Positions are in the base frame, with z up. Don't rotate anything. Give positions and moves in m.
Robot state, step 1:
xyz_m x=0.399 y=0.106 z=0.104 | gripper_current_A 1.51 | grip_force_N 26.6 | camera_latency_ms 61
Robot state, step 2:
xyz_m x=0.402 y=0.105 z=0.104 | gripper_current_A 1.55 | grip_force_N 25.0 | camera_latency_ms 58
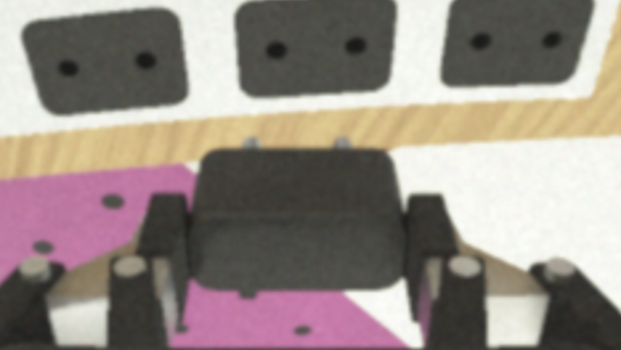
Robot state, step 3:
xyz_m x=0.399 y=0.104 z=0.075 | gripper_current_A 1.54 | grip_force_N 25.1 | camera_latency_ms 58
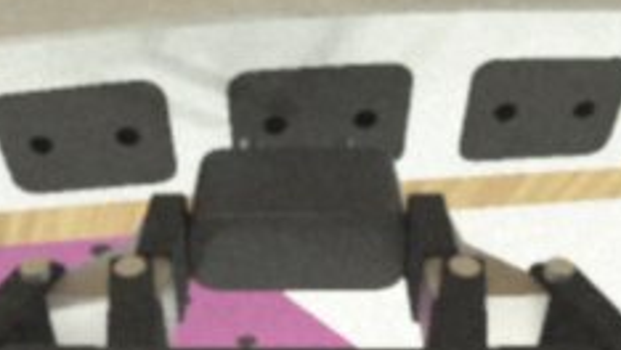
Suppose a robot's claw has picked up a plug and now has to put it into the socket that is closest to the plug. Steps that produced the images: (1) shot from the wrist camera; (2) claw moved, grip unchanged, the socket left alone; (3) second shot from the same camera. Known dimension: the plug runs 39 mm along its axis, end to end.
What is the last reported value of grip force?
25.1 N
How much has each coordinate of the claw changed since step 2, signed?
x=-0.003 y=-0.001 z=-0.029
